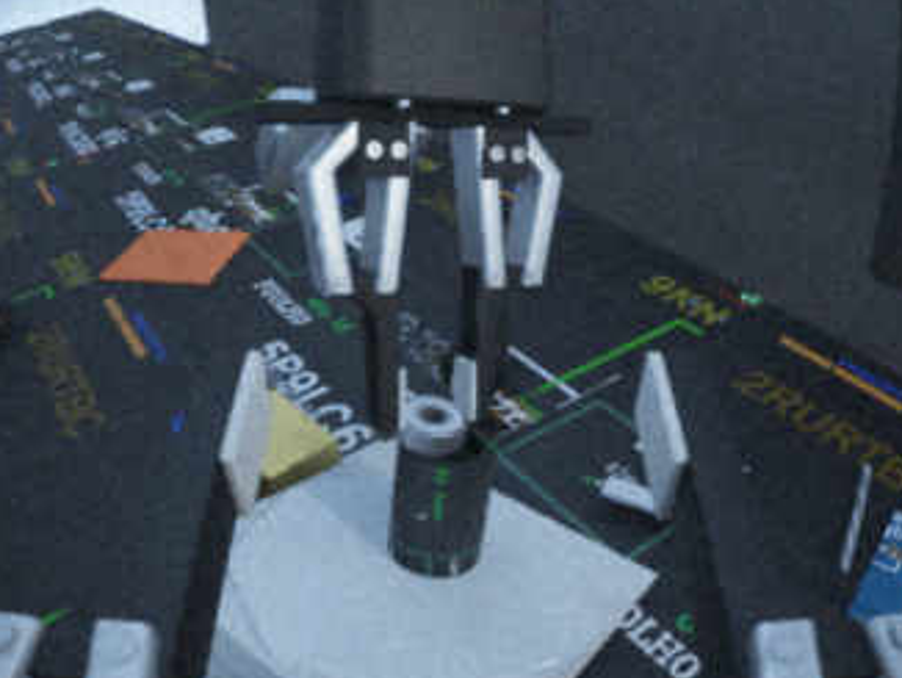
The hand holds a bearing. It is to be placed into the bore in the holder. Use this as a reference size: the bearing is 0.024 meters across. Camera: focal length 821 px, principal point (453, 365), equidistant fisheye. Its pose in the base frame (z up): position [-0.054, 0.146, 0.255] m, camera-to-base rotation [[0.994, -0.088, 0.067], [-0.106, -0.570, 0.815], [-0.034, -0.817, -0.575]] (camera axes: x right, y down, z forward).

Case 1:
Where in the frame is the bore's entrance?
(448, 442)

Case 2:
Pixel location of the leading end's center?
(429, 433)

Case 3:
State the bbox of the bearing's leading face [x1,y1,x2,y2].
[394, 413, 464, 455]

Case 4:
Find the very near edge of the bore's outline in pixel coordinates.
(446, 461)

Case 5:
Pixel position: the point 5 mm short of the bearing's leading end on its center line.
(431, 421)

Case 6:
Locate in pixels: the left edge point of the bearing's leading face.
(394, 427)

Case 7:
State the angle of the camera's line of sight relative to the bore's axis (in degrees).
60

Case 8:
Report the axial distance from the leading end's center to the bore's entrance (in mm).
1.9

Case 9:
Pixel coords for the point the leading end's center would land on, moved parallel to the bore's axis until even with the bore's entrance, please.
(428, 438)

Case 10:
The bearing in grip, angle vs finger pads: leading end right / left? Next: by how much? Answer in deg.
Can't tell exactly from this view: somewhere between 22° left and 10° right. A closer look or another angle would help.

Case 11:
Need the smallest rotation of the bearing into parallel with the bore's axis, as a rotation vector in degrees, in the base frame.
[-6, -2, 1]

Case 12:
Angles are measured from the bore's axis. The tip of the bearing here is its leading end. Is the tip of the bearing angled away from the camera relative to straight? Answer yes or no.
yes

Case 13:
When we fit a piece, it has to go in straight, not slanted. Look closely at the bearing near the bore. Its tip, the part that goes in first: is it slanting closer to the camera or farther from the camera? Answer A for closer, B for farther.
B

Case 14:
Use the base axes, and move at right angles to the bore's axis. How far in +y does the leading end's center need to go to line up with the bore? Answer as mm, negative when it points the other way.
-2.3

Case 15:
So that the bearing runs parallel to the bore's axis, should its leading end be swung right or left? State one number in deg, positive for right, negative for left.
3

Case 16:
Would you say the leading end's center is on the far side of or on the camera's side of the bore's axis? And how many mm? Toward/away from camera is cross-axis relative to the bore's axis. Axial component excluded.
1.2 mm to the far side

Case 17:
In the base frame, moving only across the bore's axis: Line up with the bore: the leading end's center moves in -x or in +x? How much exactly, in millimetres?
6.3 mm +x

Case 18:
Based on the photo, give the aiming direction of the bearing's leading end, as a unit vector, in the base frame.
[-0.20, -0.05, -0.98]

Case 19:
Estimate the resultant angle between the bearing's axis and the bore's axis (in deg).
7
